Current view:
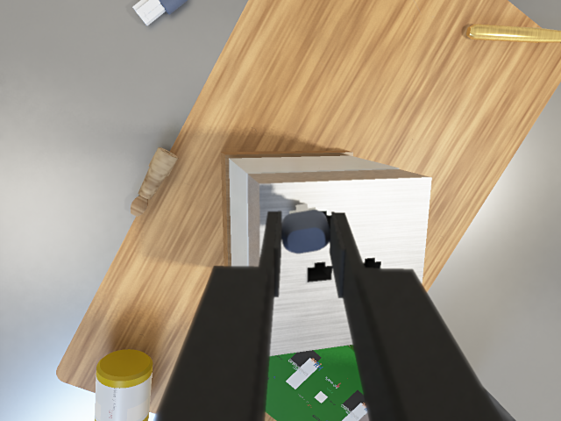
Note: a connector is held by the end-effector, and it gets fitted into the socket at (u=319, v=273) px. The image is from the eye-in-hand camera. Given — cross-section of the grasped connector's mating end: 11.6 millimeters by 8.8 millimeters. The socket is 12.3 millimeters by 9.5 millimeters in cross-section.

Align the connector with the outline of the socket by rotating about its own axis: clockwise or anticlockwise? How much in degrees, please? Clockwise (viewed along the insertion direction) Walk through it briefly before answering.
Across its tip, its midline runs from x=290, y=218 to x=316, y=214
Matched to the socket, that would run from x=290, y=216 to x=316, y=216
So it's rolled about 10° anticlockwise
Answer: clockwise, 10°
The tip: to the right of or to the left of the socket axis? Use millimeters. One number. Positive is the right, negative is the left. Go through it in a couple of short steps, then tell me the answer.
Tip at x=303, y=216, socket at x=319, y=273
Gap along the axis ≈ 3.7 mm
Pushed straight in, it lands at x=301, y=214
Its miss has a component of 19.7 px to the left
Scale that way ≈ 2.08 px/mm
Offset = 19.7 / 2.08 = 9.5 mm
Answer: -9.5
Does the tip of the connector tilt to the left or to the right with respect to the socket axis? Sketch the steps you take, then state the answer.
Tip at x=303, y=216
30 mm back along its center line: x=305, y=236
If it were straight, that would be at x=327, y=235
The difference has a component of 21.0 px to the left
At about 2.56 px/mm, that's 21.0 / 2.56 = 8.2 mm
Its back end leans asin(8.2 / 30) = 16° that way, so its tip points to the right
Answer: right
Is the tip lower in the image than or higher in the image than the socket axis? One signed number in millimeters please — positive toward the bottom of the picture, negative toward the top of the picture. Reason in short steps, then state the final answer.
Tip at x=303, y=216, socket at x=319, y=273
Gap along the axis ≈ 3.7 mm
Pushed straight in, it lands at x=301, y=214
Its miss has a component of 61.2 px toward the top of the picture
Scale that way ≈ 2.08 px/mm
Offset = 61.2 / 2.08 = 29.4 mm
Answer: -29.4
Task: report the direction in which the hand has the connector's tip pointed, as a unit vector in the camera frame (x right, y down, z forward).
[0.03, -0.23, 0.97]
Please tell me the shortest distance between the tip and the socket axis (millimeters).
30.9 mm
